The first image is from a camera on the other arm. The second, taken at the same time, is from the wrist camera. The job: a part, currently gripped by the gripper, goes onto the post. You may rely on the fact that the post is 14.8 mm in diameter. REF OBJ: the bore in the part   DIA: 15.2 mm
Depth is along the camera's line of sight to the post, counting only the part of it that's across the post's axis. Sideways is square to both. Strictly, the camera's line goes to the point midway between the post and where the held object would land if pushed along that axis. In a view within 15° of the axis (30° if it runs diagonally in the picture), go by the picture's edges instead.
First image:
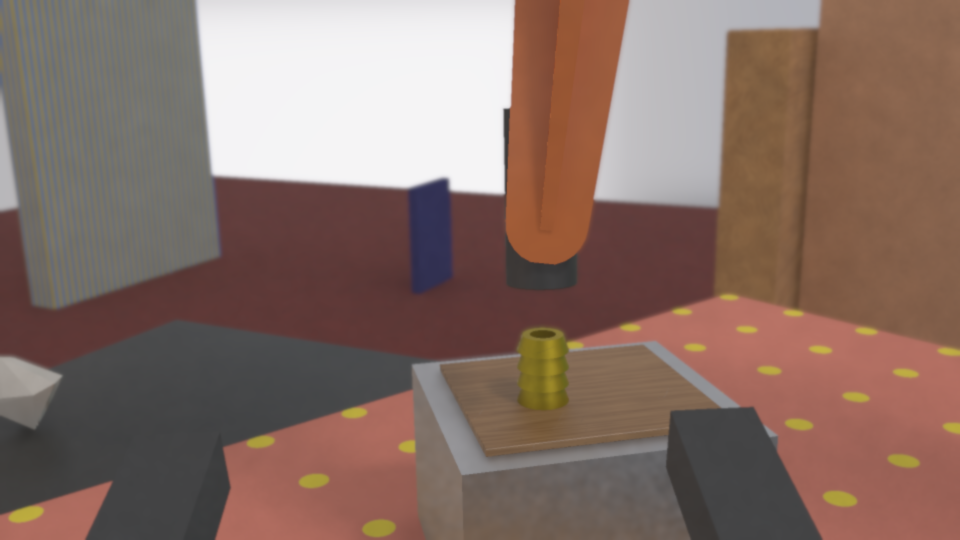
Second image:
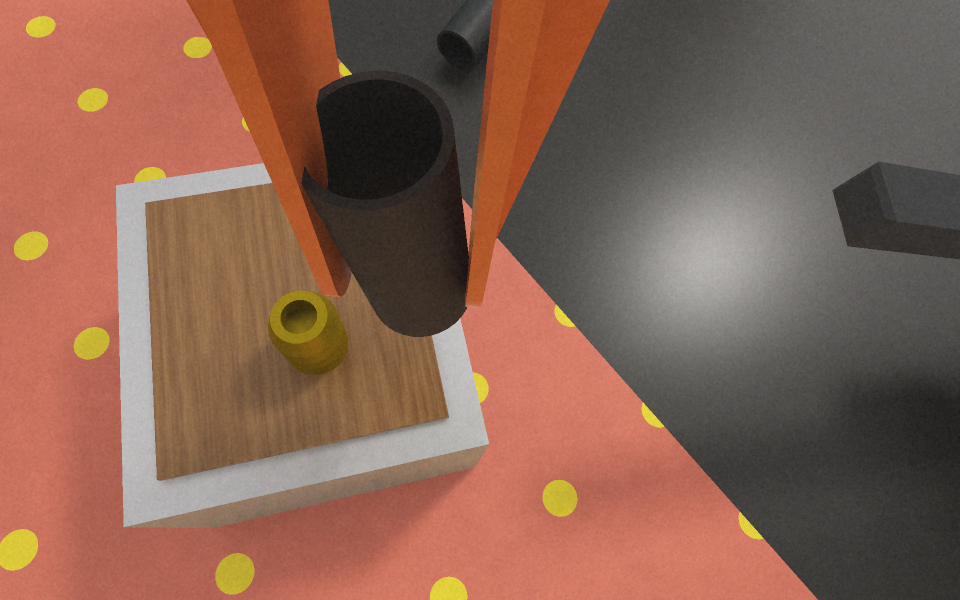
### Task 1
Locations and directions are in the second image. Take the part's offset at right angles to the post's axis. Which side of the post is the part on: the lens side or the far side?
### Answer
the lens side
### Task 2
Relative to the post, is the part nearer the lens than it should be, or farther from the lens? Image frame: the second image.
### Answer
Nearer
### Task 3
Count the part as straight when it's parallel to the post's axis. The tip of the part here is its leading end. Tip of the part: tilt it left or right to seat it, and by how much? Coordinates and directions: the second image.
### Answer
Left by 5°
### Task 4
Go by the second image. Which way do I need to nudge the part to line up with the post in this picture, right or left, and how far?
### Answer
Left, 22.9 mm
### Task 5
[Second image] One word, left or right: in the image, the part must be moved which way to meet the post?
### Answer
left
